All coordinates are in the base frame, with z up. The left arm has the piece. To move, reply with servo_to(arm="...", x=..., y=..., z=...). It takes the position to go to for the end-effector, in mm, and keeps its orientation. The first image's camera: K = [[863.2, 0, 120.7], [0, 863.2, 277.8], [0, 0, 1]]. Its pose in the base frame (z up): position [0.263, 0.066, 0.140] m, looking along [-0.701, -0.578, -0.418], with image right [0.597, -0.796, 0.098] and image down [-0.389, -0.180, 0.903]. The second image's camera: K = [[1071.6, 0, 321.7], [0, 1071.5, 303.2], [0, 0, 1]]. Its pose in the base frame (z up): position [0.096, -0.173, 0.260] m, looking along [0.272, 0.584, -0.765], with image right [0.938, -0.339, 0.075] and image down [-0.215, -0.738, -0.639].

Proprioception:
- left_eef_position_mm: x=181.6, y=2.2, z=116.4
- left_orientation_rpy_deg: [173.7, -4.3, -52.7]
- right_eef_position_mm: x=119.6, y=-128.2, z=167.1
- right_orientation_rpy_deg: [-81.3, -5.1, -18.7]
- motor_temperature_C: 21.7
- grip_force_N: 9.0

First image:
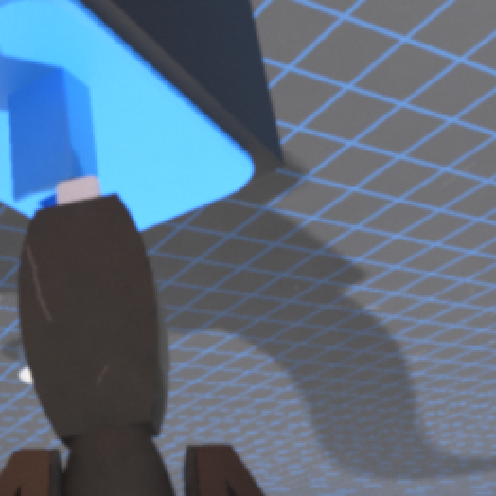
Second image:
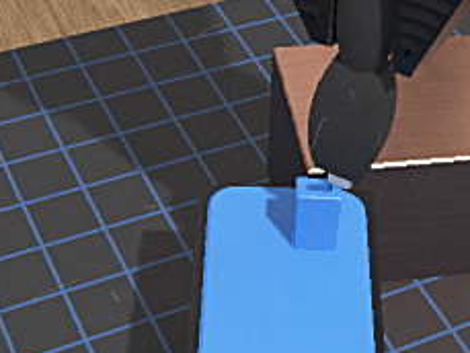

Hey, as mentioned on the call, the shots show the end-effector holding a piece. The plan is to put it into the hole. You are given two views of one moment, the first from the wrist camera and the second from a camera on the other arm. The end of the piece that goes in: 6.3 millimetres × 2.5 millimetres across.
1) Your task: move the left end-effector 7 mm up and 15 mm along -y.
servo_to(arm="left", x=181.6, y=-12.8, z=123.4)
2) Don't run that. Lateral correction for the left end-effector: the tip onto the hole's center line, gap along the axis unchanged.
servo_to(arm="left", x=176.4, y=2.3, z=116.4)
